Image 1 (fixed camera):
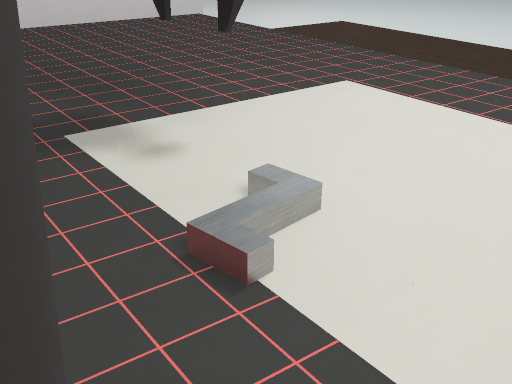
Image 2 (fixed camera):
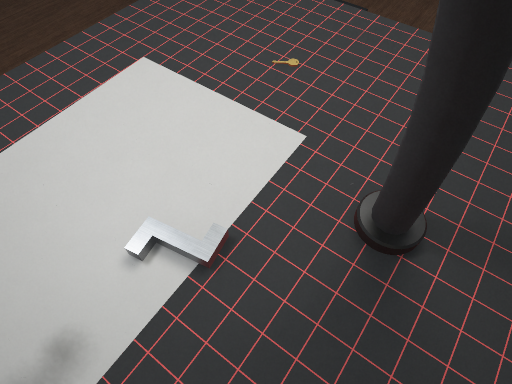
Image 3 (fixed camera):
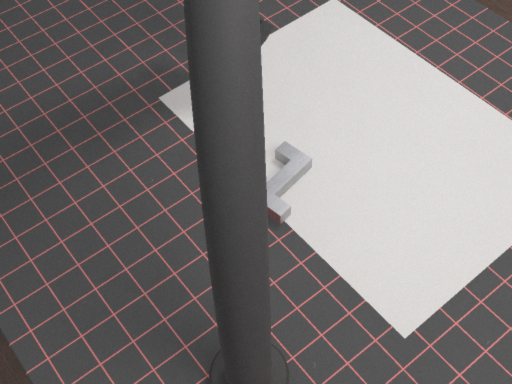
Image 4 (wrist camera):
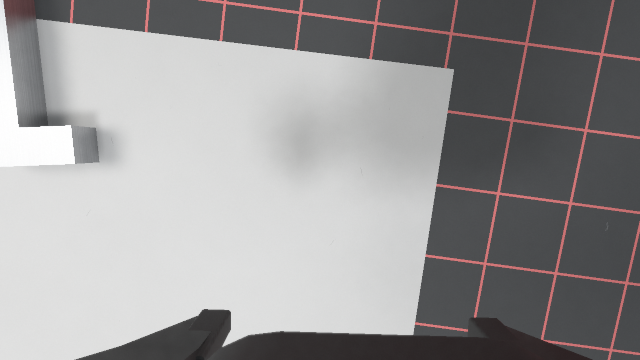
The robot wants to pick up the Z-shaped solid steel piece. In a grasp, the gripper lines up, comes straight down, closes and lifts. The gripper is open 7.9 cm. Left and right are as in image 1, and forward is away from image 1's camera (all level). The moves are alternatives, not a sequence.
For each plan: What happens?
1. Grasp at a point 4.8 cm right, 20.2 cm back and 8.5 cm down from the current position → It's held firmly, and lifts cleanly.
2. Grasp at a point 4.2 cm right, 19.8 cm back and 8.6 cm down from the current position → It's held firmly, and lifts cleanly.
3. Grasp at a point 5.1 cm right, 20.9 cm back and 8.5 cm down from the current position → It's held firmly, and lifts cleanly.
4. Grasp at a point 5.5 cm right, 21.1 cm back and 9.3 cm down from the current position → It's held firmly, and lifts cleanly.
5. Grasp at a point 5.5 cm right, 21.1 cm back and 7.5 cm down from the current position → The fingers miss it, and close on air.
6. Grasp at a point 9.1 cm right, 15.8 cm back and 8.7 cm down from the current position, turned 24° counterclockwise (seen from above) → It slips out as the fingers close.
